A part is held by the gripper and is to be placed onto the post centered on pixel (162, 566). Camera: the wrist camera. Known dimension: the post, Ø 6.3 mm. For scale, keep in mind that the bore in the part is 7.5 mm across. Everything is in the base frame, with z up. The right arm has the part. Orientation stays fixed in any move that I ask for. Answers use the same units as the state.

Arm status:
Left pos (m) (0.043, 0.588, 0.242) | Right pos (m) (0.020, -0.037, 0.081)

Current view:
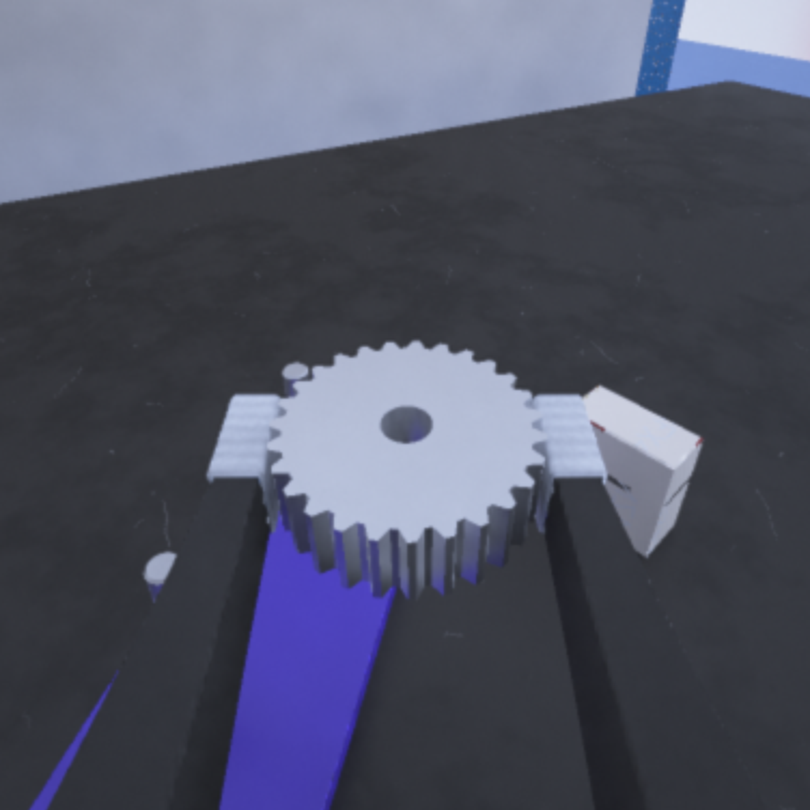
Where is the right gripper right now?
(0.020, -0.037, 0.081)
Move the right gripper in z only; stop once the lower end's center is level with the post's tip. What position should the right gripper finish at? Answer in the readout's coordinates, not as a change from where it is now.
(0.020, -0.037, 0.062)
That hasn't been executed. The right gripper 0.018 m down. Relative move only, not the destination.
(0.000, 0.000, -0.018)
